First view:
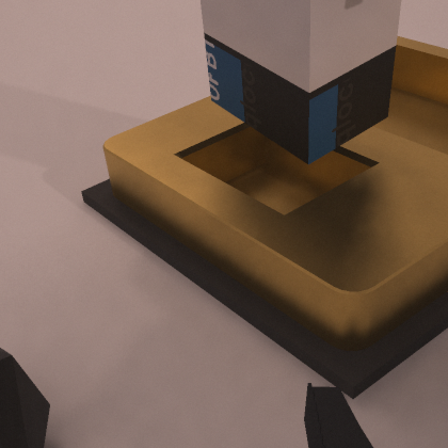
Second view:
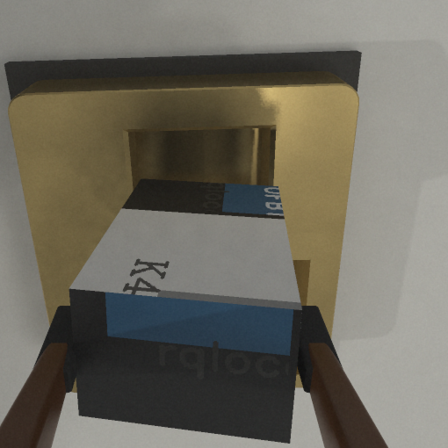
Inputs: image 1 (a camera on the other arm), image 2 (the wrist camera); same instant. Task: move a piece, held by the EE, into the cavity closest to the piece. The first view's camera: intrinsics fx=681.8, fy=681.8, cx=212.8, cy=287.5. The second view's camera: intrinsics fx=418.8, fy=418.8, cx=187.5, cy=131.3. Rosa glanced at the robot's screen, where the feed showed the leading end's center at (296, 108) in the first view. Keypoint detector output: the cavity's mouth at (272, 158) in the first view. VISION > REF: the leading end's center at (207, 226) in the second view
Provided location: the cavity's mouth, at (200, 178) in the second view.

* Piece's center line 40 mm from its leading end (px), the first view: (296, 10)
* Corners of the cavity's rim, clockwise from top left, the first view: (180, 154), (263, 116), (372, 163), (284, 210)
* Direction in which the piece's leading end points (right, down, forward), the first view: [0.09, 0.66, 0.75]
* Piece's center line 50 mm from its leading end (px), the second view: (193, 301)
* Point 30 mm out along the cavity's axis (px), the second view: (202, 214)
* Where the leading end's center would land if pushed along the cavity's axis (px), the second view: (206, 208)
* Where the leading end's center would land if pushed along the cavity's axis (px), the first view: (297, 142)
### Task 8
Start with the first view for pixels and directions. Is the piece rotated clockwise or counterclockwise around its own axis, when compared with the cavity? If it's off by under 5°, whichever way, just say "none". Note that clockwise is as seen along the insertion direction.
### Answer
none
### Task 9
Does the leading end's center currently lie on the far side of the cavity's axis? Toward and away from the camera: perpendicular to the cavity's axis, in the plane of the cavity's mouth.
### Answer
Yes
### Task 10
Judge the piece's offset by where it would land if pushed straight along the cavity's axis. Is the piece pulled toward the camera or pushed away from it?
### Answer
pushed
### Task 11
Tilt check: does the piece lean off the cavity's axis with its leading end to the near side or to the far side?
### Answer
Far side
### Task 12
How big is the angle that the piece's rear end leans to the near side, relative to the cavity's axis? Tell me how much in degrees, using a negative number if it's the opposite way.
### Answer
10
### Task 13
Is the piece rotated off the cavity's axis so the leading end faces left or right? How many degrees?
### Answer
Left, 1°
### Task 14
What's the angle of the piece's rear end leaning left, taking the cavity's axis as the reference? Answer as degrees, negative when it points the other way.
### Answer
-1
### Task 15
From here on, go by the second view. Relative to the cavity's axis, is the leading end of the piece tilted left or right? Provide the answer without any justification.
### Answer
Right
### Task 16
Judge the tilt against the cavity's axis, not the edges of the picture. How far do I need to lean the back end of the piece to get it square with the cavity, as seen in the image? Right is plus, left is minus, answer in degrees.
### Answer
7°
